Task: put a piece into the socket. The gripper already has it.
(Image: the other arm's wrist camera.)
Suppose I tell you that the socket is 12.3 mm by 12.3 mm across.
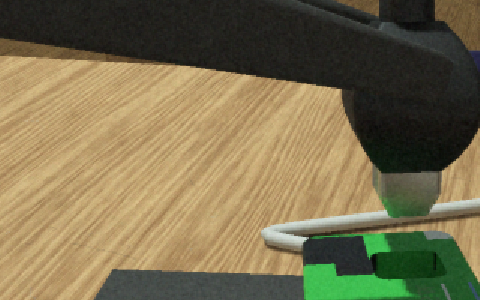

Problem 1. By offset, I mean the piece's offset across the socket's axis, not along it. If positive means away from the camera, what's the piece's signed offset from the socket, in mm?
+2.4 mm
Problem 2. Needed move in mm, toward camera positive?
2.4 mm
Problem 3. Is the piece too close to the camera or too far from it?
Too far
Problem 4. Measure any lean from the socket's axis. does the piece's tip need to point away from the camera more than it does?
yes
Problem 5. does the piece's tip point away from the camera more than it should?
no
